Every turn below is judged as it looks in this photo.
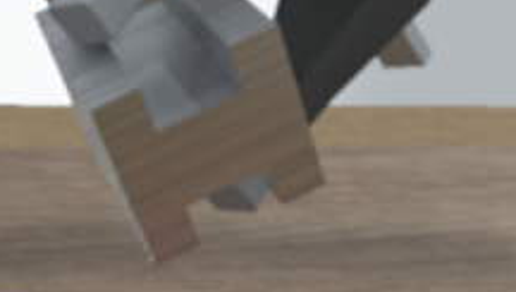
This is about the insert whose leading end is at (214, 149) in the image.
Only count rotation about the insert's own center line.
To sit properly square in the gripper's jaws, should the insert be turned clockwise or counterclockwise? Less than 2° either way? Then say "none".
Counterclockwise

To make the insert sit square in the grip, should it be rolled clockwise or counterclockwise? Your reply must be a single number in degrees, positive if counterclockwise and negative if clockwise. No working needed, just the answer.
16
